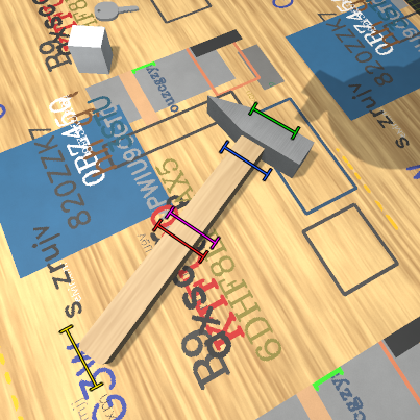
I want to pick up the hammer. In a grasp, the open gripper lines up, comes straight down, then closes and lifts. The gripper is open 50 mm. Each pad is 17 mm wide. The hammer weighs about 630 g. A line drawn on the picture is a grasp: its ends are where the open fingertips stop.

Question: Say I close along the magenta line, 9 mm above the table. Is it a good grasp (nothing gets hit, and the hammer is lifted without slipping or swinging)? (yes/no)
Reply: no
